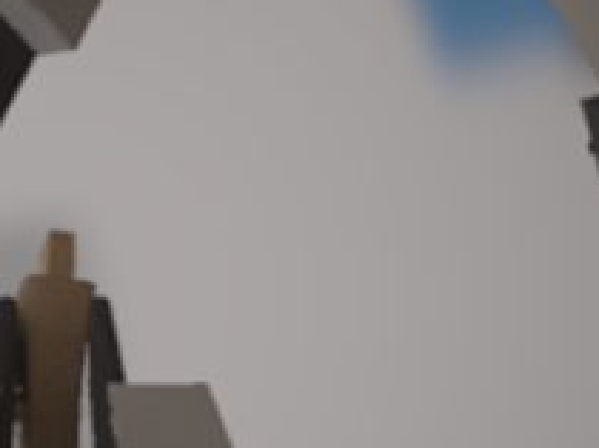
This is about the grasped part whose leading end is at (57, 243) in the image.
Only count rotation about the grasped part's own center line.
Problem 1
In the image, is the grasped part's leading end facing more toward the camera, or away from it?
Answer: away
